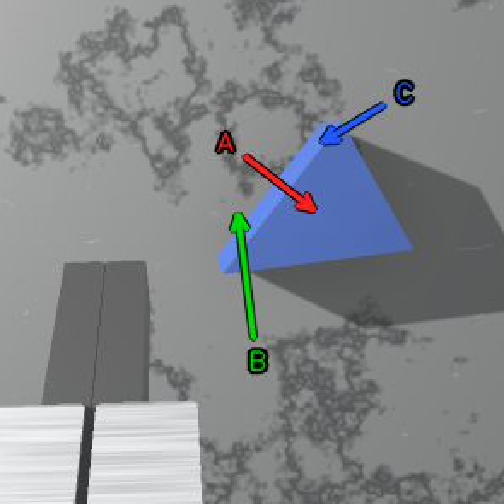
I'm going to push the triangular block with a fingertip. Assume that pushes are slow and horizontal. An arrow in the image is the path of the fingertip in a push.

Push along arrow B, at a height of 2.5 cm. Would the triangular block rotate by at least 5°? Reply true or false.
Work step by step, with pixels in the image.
The push goes from (253, 337) to (238, 215).
In the image, it goes mostly up.
The center of mass is at (316, 210).
The push's line passes left of the center of mass.
Pushing up, left of the center of mass, turns it clockwise.
Answer: true
